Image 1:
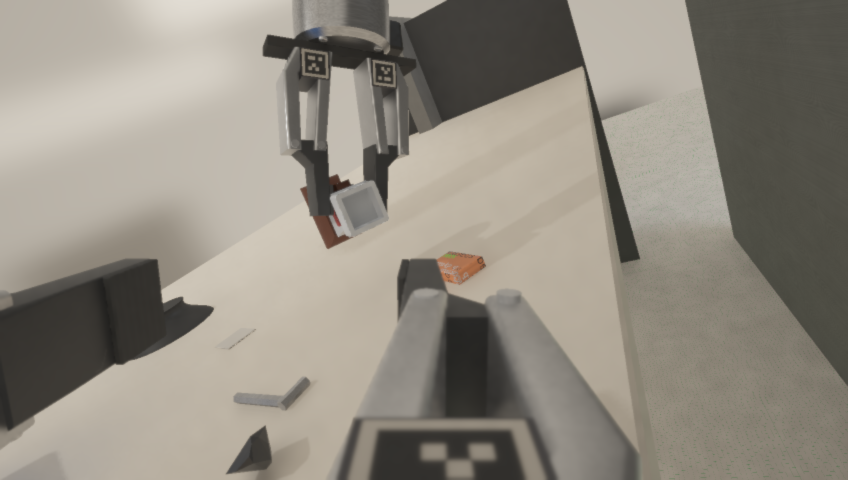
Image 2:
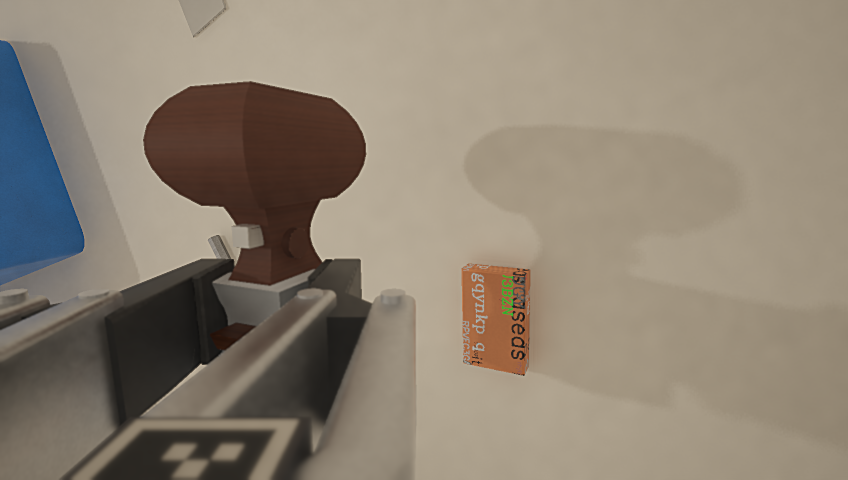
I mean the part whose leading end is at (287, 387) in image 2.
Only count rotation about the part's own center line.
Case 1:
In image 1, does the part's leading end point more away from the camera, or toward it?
Toward

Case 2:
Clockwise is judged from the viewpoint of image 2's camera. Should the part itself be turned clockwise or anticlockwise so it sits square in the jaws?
Anticlockwise
